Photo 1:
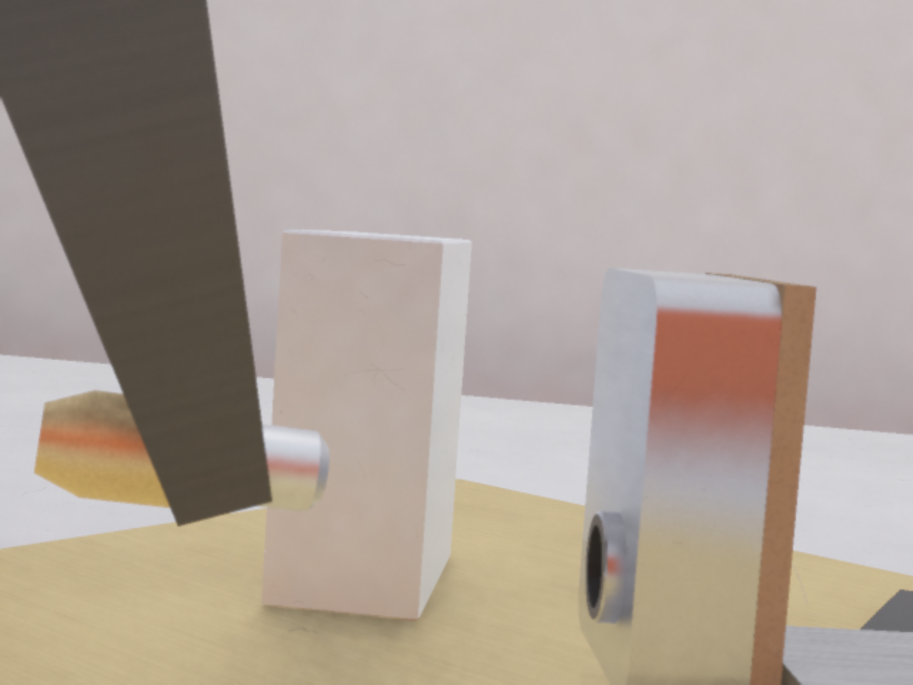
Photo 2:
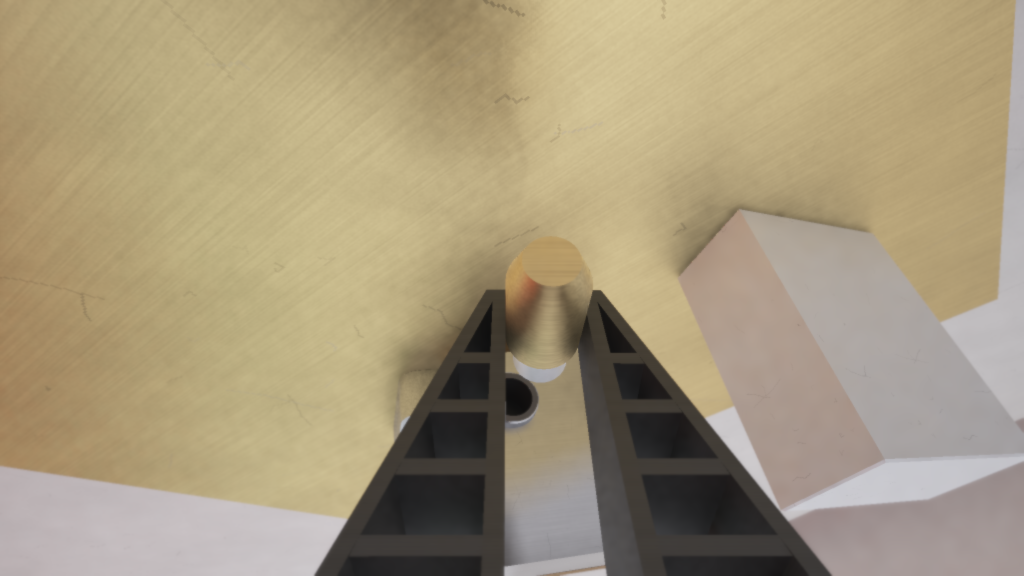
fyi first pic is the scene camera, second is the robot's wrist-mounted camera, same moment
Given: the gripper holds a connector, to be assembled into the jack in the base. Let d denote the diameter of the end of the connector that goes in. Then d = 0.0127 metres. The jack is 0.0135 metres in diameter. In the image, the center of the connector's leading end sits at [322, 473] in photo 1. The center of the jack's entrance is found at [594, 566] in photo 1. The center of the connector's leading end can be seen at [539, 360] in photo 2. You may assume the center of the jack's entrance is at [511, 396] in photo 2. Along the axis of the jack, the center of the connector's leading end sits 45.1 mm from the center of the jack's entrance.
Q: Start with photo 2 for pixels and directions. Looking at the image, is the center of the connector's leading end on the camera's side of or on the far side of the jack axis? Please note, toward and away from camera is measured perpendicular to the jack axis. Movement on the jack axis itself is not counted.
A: camera's side

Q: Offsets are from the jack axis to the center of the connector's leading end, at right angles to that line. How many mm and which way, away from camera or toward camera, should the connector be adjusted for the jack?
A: 14 mm away from the camera.

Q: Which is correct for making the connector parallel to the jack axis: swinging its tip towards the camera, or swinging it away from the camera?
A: towards

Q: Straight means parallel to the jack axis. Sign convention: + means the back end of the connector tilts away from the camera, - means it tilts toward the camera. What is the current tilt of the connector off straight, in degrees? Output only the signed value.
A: -11

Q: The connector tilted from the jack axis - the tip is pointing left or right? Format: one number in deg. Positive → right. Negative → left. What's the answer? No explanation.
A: +7

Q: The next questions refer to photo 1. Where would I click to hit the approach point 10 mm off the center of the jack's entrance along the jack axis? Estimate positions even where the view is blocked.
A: [534, 563]

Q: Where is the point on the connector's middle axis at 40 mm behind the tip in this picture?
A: [61, 440]

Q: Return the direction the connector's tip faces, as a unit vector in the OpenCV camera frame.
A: [0.95, 0.15, 0.27]

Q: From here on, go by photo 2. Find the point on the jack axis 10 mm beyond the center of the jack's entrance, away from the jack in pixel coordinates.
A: [517, 381]

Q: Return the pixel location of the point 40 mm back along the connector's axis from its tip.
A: [550, 270]

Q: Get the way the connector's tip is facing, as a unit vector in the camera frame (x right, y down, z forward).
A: [-0.01, 0.52, 0.86]

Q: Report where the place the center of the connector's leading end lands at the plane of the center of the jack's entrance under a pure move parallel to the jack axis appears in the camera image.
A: [506, 438]

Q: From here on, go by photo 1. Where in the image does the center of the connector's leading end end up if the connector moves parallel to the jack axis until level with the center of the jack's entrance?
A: [605, 488]

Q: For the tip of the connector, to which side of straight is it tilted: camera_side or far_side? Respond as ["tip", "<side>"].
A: ["tip", "far_side"]

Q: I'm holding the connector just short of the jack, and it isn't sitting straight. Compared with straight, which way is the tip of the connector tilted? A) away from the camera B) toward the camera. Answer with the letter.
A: A

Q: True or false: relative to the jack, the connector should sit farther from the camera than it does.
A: True

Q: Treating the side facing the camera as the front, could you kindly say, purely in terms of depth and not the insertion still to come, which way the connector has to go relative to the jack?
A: Toward the back
